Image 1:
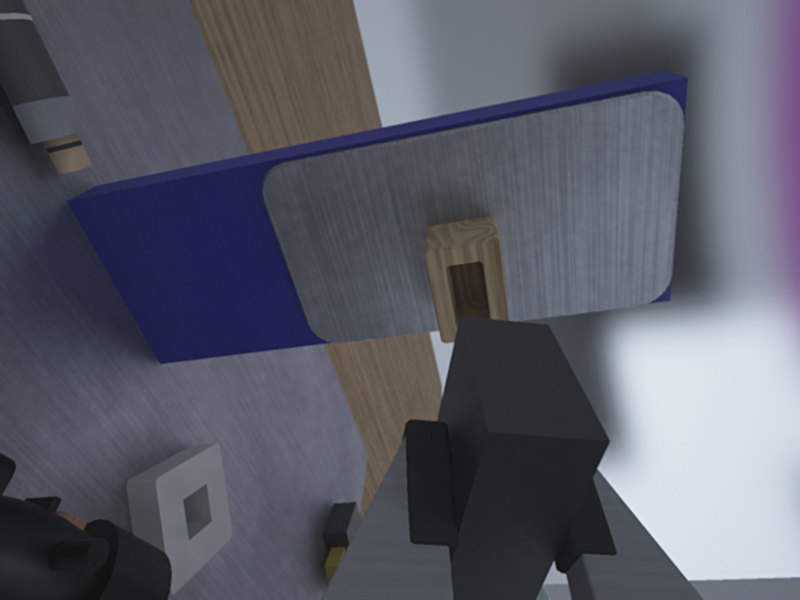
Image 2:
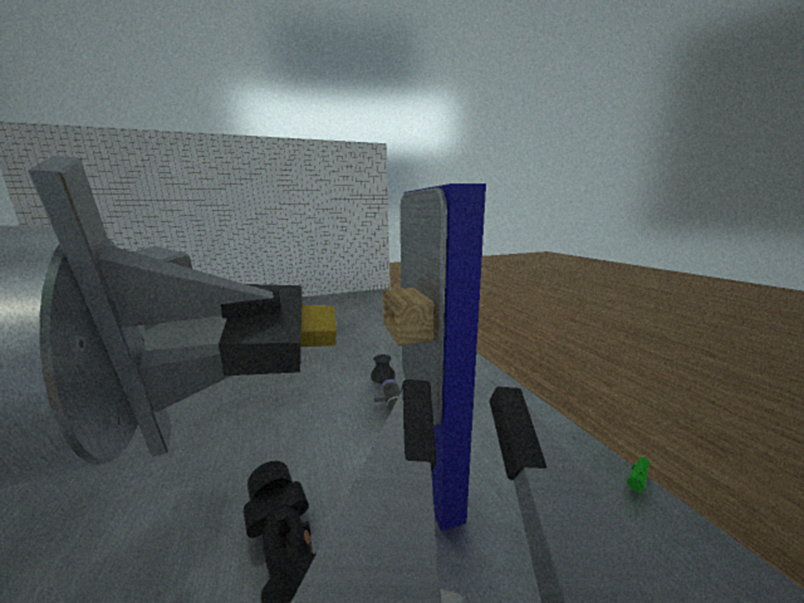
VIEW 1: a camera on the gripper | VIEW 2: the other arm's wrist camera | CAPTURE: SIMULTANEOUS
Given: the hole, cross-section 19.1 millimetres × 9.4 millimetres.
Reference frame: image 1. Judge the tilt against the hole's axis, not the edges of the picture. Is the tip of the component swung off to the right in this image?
No.
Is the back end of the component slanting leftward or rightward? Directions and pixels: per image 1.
It slants rightward.
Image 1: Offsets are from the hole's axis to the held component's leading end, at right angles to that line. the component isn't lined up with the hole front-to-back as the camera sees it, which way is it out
back, away from the camera
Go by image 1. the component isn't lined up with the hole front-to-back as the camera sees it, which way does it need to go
forward, toward the camera
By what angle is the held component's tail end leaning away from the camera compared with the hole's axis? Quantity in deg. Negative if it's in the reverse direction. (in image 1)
-0.5
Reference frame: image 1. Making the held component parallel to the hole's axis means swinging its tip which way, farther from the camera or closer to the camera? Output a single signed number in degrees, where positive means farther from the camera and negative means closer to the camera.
-0.5
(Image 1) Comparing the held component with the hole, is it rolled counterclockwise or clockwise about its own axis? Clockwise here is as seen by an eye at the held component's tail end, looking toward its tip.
clockwise
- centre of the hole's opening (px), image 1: [469, 296]
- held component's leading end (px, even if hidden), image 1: [469, 362]
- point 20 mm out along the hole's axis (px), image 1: [472, 342]
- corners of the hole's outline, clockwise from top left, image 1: [445, 266], [482, 260], [491, 324], [456, 328]
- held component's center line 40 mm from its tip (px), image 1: [510, 531]
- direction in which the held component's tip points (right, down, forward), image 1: [-0.02, -0.50, 0.87]
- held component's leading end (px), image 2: [334, 325]
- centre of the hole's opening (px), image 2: [389, 316]
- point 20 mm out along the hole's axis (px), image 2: [346, 320]
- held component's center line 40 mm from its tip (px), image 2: [234, 325]
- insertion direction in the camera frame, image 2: [0.96, -0.09, 0.26]
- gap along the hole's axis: 25 mm
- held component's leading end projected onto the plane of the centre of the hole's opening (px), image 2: [390, 319]
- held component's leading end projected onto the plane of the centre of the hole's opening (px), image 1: [466, 301]
